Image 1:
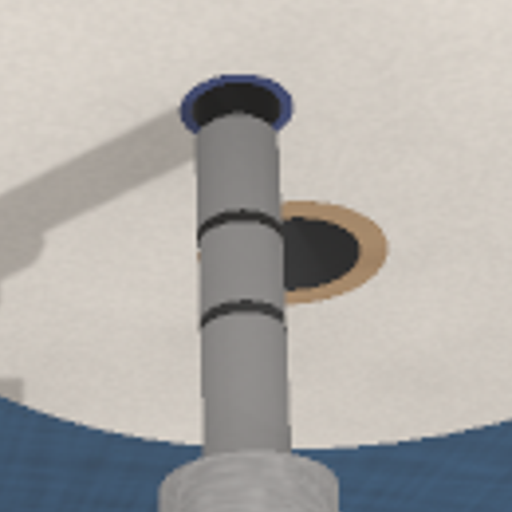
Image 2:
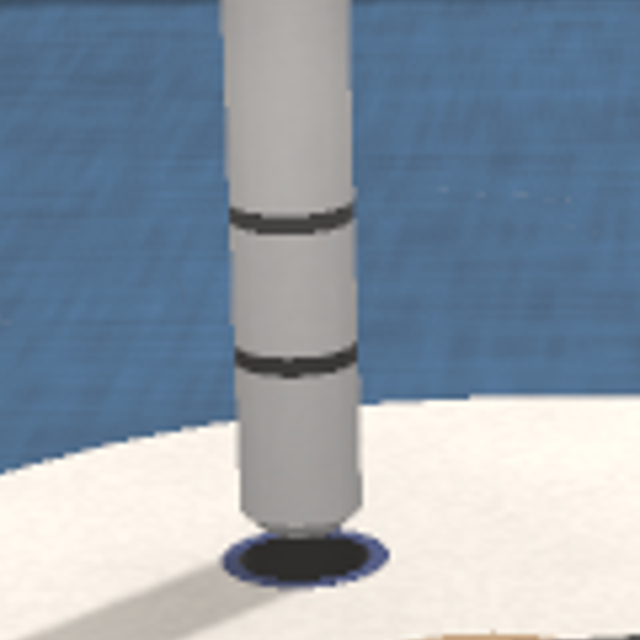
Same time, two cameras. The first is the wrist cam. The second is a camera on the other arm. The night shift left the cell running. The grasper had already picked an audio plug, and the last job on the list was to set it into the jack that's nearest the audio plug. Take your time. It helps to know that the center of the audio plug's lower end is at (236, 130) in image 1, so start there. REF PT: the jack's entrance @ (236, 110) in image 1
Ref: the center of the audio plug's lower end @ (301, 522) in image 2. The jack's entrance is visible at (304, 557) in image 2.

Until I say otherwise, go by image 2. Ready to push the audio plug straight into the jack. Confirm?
Yes. It's lined up and straight, so push it straight in.
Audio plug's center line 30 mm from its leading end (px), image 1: (248, 489)
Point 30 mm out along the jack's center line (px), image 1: (245, 464)
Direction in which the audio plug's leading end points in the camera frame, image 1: [-0.01, -0.95, 0.30]
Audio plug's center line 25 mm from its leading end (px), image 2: (286, 55)
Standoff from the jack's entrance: 1.9 mm
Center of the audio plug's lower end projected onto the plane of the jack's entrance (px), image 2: (303, 557)
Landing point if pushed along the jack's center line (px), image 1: (235, 109)
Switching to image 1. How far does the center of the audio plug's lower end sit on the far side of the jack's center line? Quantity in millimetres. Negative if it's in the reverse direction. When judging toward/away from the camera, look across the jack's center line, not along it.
-0.1
